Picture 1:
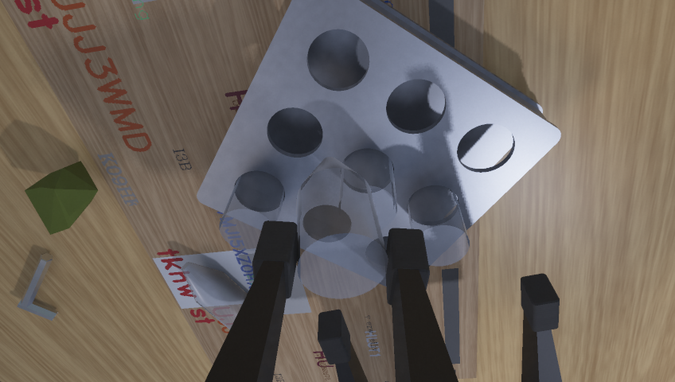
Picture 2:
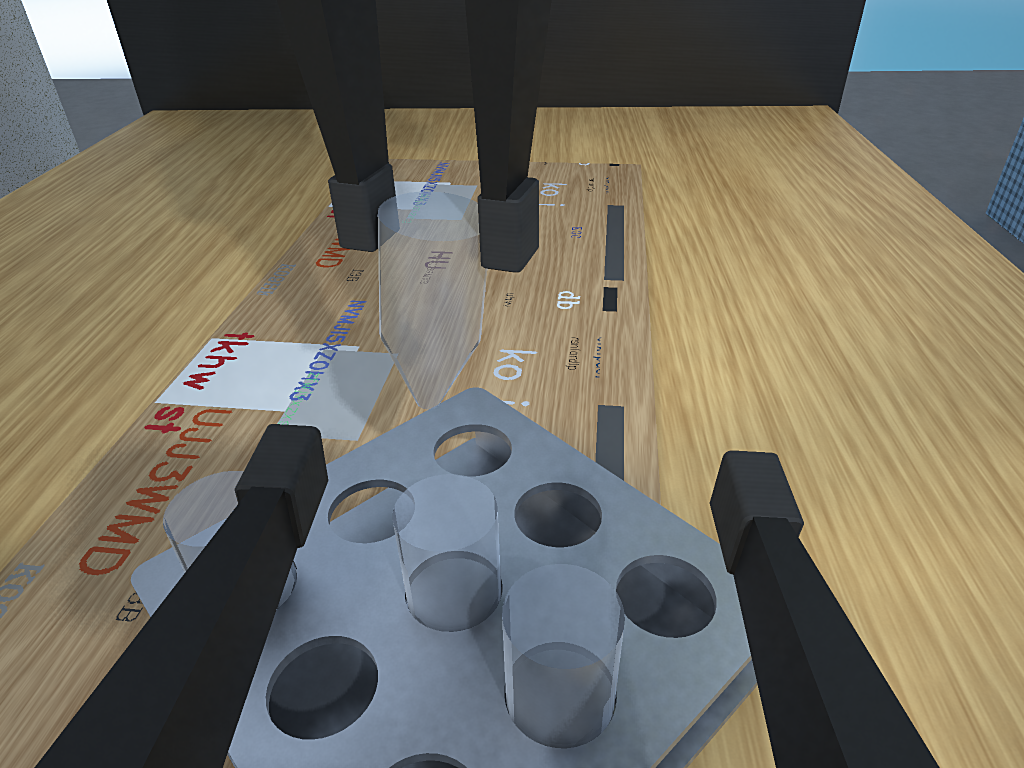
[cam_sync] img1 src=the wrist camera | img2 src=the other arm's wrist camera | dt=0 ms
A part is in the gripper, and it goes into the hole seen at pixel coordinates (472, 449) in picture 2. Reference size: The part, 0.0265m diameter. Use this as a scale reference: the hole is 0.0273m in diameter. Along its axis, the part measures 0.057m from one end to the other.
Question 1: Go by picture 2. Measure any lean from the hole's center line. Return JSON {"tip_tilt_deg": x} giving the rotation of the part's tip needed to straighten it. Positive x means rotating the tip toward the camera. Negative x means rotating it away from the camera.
{"tip_tilt_deg": 3}
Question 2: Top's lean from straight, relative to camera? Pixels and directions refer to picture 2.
3° toward the camera.
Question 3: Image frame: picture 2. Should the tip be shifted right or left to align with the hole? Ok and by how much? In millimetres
right, 12.5 mm
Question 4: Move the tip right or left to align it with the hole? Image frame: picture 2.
right
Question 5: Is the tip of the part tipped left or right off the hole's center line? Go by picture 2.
left
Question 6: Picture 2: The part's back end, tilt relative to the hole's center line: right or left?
right
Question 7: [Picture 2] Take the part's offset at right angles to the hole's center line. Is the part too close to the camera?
Yes.
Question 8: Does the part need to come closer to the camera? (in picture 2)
No.
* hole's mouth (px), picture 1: [338, 61]
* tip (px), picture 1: [329, 163]
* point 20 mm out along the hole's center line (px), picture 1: [335, 78]
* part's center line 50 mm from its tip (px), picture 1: [341, 251]
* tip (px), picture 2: [428, 401]
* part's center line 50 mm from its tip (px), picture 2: [434, 241]
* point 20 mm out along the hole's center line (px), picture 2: [469, 403]
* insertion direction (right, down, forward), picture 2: [0.02, 0.81, 0.59]
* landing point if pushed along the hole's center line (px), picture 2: [439, 502]
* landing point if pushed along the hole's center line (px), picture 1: [335, 117]
